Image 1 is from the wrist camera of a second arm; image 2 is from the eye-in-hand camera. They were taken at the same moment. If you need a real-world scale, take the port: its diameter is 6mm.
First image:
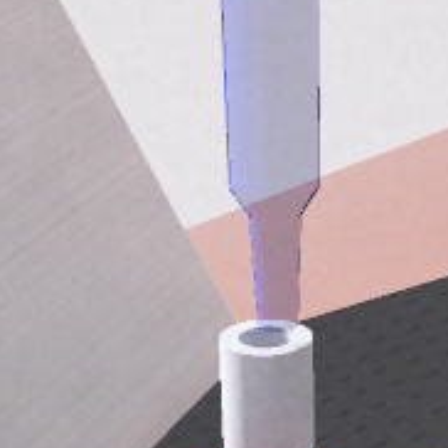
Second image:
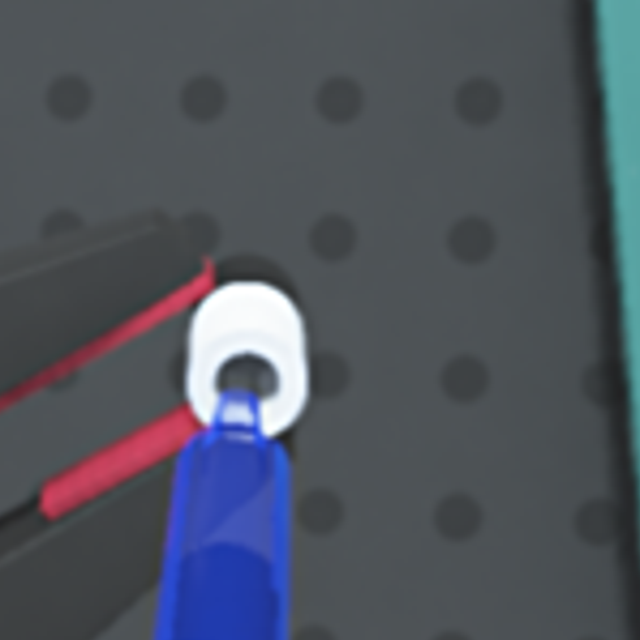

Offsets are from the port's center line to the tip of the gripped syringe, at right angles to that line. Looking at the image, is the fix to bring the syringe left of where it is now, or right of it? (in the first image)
The fix is to bring it left.
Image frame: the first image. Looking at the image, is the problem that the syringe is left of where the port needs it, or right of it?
It's right of it.
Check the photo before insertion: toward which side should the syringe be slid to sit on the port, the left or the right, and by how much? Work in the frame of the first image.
The left, 1.3 mm
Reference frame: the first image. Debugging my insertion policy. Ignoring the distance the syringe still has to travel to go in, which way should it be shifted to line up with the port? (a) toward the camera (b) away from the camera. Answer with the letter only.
b
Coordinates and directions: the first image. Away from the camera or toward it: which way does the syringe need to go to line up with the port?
away
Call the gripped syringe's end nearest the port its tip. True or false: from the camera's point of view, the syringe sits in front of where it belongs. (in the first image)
True
